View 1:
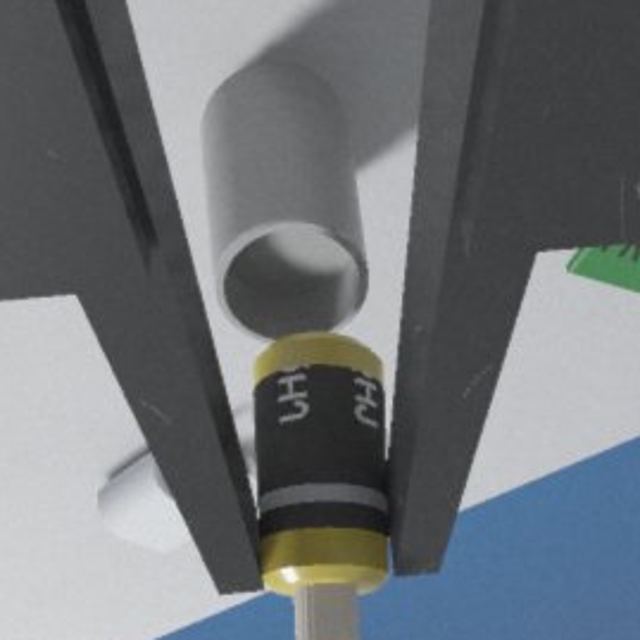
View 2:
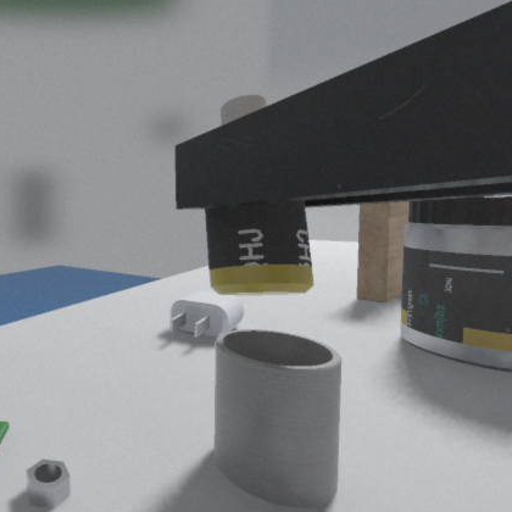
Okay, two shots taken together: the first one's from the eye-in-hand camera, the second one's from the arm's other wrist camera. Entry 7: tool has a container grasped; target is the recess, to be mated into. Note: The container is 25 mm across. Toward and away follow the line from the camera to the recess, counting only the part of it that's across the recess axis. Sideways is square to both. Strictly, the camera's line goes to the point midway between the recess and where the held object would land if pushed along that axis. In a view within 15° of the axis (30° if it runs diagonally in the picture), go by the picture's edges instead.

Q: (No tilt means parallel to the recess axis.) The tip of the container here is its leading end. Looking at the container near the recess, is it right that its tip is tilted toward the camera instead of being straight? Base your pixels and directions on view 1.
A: Yes
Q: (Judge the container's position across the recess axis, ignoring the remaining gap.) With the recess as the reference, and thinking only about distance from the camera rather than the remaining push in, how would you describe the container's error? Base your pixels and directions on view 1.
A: Further from the camera than the target
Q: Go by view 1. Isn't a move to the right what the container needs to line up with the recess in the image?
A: No
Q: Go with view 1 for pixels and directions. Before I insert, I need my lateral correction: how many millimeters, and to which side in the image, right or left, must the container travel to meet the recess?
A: 3.3 mm, left
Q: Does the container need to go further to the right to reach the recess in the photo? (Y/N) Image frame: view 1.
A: N
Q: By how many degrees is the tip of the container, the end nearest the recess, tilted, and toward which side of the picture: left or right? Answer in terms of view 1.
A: 5° to the right
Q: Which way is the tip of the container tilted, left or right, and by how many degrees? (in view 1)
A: Right, 5 degrees
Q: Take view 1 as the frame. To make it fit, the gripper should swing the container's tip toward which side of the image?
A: Left
